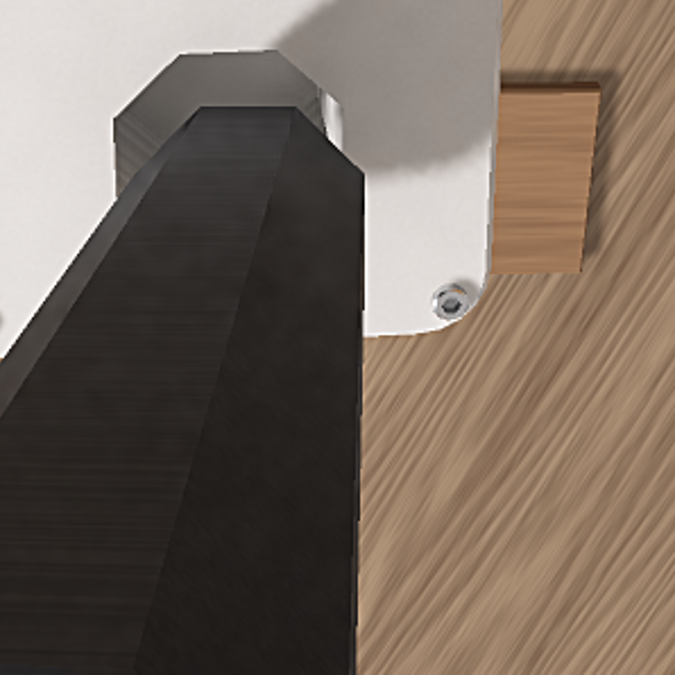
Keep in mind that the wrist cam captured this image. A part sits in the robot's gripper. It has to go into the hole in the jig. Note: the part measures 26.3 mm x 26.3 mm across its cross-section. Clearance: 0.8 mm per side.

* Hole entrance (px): [229, 156]
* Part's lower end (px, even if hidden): [250, 217]
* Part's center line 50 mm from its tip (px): [201, 369]
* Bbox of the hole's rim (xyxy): [113, 50, 343, 257]
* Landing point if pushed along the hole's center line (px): [243, 170]
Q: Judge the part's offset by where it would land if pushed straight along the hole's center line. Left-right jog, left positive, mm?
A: 1 mm
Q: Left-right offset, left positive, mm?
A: -1 mm
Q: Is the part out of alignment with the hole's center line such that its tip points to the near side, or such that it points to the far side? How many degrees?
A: Far side, 18.2°
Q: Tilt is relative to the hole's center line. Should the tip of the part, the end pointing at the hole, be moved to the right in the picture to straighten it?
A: No
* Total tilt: 19.4°
